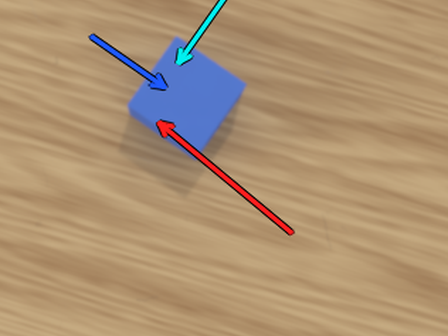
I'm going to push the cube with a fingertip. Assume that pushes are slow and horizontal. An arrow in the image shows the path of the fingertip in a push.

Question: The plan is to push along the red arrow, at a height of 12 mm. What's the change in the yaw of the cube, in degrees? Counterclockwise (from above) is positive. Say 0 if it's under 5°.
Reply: -46
